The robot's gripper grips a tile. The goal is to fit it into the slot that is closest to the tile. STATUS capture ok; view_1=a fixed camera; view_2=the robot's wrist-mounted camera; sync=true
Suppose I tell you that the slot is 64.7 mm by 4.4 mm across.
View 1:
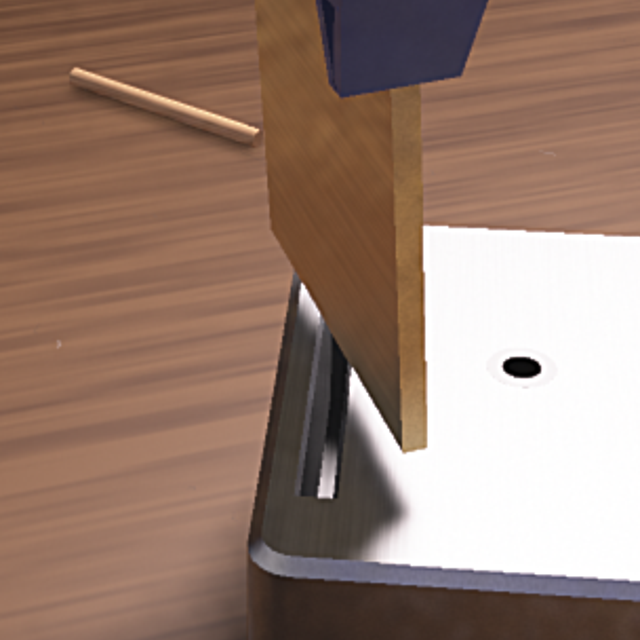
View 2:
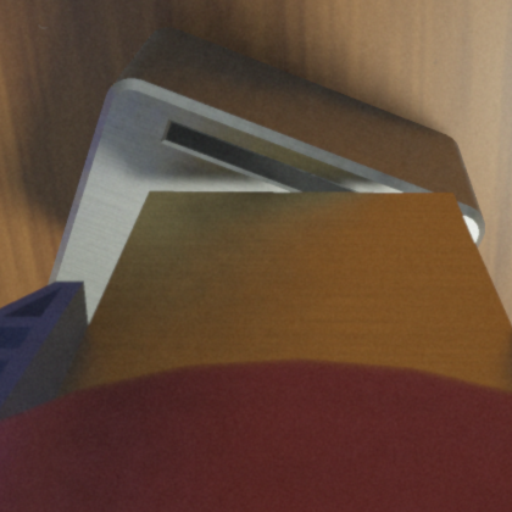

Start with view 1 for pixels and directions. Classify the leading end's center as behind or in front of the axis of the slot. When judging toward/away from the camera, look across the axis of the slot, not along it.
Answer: in front

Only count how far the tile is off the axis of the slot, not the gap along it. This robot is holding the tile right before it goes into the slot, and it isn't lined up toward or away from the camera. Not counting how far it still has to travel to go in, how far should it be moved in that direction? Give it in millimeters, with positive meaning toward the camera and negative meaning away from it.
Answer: -1.2 mm

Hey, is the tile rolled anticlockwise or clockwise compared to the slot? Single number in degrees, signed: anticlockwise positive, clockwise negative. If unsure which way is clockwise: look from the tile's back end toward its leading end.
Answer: +21.5

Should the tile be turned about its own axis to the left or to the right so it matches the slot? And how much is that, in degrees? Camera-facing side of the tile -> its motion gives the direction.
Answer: left, 21.5°

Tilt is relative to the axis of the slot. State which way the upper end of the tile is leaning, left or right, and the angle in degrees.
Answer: Left, 3.8 degrees

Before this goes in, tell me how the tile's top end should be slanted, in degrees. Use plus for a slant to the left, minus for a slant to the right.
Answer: -3.8°

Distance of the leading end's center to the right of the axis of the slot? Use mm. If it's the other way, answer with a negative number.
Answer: +1.2

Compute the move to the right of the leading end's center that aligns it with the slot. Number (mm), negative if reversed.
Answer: -1.2

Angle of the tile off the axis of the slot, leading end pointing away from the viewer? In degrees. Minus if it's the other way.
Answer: -0.9
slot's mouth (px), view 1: [333, 356]
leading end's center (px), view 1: [342, 329]
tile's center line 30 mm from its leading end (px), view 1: [332, 145]
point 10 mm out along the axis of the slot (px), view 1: [335, 299]
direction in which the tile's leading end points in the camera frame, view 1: [0.06, 0.86, 0.51]
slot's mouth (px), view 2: [308, 185]
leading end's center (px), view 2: [300, 199]
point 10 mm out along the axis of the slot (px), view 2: [306, 205]
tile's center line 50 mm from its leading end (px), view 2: [299, 320]
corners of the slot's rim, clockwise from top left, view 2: [170, 123], [448, 228], [439, 244], [164, 141]
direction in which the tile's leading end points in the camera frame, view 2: [0.02, -0.38, 0.93]
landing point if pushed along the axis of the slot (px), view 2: [301, 188]
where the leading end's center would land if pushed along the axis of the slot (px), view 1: [341, 361]

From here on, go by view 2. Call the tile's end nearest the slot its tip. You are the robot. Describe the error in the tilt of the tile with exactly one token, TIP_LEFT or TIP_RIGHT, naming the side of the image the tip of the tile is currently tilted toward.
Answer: TIP_LEFT

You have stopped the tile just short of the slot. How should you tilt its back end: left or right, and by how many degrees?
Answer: Left, 1.8°

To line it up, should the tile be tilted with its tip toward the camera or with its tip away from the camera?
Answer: Tilt it 3.5° with its tip toward the camera.

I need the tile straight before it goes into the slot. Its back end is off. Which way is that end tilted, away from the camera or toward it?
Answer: Toward the camera.

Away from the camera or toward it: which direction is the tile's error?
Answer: Away from the camera.
